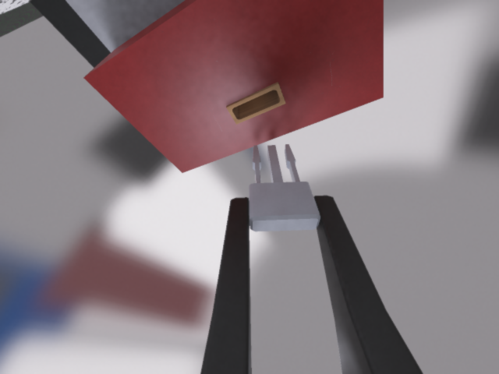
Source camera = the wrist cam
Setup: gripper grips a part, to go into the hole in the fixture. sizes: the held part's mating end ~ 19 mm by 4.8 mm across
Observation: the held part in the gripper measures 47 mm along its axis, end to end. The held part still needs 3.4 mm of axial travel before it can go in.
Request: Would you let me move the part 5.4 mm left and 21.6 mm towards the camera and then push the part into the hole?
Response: No. Tilt the part's rear end 8° away from the camera, pivoting on its leading end. Roll it 24° counterclockwise, as seen from its rear end. Then make that move, and guide it straight in.
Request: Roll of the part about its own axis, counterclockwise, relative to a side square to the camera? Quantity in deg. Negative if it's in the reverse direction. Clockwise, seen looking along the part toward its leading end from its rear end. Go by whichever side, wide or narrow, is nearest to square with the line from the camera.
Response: -11
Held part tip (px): [271, 148]
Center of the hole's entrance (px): [255, 105]
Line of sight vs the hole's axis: 29°
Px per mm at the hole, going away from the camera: 2.2
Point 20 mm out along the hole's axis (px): [257, 134]
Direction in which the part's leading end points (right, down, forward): [-0.02, -0.67, 0.75]
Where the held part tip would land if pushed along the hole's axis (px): [270, 144]
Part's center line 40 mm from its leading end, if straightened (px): [278, 219]
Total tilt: 8°
